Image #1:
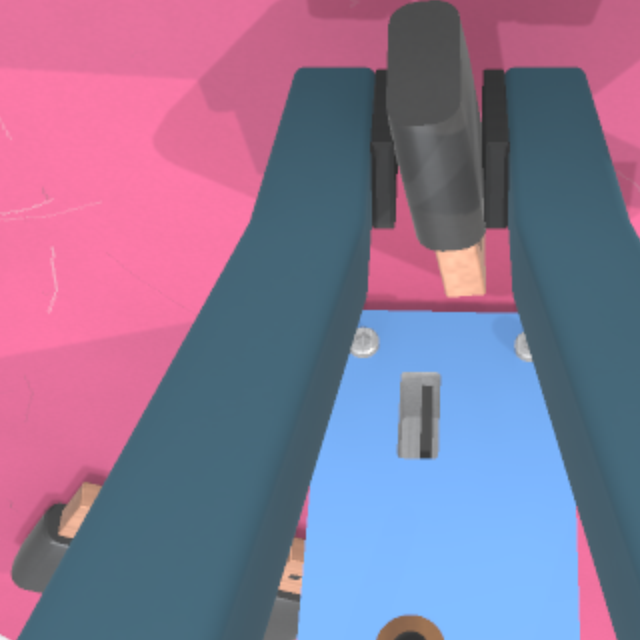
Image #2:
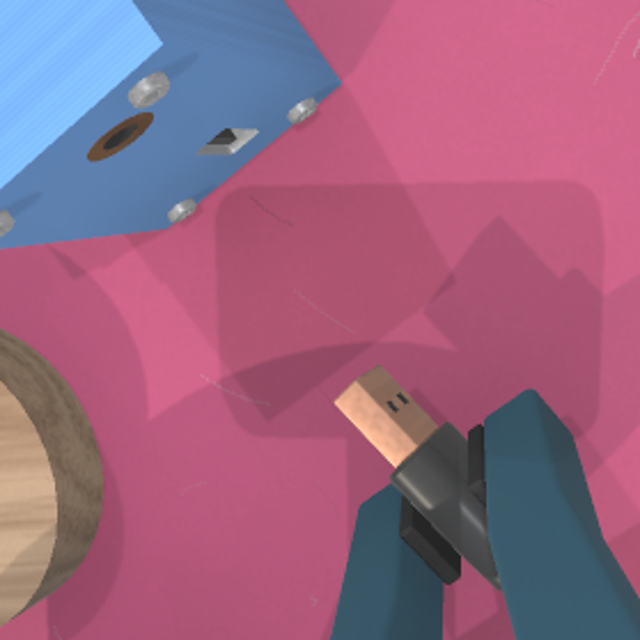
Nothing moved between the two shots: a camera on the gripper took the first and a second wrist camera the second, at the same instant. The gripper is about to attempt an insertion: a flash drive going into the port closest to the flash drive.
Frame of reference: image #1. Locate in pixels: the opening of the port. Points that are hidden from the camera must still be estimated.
(419, 414)
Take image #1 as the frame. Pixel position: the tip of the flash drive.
(465, 253)
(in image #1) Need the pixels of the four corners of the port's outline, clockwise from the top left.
(401, 371), (440, 372), (438, 459), (396, 458)
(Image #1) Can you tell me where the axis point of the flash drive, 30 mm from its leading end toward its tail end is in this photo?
(427, 79)
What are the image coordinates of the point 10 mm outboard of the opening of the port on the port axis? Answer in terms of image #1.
(418, 374)
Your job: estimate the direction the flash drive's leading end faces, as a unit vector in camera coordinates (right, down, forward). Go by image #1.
[0.14, 0.63, 0.77]
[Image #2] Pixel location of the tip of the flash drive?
(356, 382)
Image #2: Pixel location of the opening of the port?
(228, 141)
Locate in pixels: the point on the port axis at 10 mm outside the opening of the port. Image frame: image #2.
(275, 206)
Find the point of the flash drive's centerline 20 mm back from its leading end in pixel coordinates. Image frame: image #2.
(459, 491)
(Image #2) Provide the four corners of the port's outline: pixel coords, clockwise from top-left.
(194, 154), (225, 127), (261, 130), (231, 154)
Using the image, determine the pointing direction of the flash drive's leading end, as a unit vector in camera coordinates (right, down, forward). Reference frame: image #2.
[-0.69, -0.73, -0.06]
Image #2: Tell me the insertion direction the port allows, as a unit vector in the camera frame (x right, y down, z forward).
[-0.58, -0.81, -0.10]
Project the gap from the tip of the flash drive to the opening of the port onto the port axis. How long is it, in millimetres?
34 mm
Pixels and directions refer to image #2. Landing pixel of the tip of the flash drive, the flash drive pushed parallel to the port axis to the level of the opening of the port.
(201, 168)
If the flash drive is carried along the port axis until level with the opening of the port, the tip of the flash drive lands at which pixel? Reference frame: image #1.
(462, 405)
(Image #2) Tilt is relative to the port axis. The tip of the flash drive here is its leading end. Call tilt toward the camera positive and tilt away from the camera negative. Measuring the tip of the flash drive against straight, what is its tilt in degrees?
-3°
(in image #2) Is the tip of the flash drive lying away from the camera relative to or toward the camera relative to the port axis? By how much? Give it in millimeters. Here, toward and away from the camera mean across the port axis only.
Away, 3 mm
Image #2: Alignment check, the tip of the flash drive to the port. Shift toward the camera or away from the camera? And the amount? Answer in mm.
Toward, 3 mm
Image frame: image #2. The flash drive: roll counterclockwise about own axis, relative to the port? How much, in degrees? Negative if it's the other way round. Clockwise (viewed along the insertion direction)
2
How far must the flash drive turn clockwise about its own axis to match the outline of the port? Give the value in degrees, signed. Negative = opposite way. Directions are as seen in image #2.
2
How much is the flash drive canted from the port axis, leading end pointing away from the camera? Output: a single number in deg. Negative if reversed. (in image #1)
0
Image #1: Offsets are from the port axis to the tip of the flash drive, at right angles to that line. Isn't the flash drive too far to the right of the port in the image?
Yes
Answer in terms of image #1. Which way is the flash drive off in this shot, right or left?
It's off to the right.
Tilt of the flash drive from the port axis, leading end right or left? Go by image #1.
Right
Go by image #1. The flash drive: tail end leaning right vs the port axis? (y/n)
No
